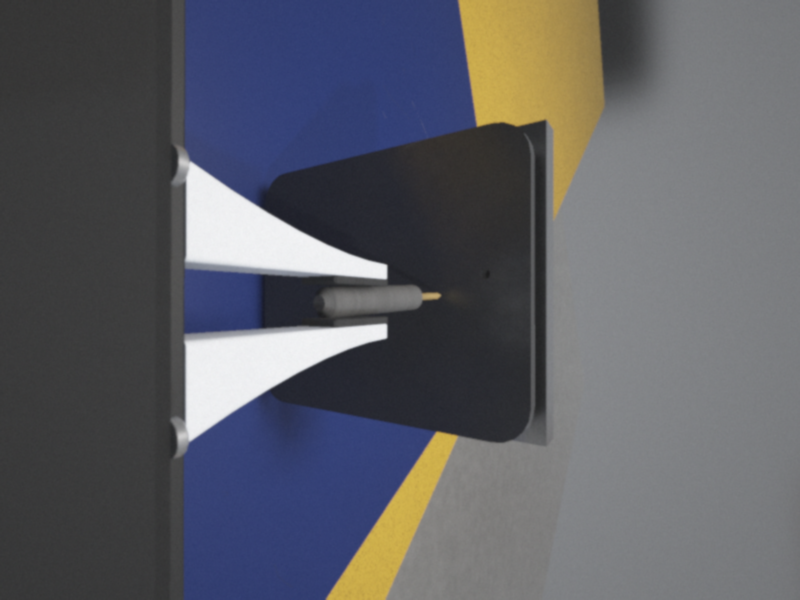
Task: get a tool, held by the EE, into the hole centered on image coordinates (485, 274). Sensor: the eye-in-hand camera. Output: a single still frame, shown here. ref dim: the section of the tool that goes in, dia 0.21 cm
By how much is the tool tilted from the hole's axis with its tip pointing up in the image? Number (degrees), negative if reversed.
3

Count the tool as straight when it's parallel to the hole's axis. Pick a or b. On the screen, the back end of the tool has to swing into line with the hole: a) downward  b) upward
b

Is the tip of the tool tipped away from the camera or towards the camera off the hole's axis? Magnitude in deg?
towards, 2°

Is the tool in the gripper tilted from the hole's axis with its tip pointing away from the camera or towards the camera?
towards

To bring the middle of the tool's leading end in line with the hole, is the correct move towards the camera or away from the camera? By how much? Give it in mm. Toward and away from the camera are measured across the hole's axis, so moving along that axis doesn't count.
towards, 15 mm

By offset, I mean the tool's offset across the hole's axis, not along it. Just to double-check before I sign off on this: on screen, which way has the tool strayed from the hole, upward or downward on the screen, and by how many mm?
Downward, 8 mm
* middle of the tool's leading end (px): (440, 295)
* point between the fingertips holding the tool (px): (371, 301)
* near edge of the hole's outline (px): (490, 274)
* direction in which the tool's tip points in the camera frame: [0.57, -0.04, 0.82]
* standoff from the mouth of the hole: 2 mm
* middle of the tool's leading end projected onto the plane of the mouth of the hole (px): (443, 295)
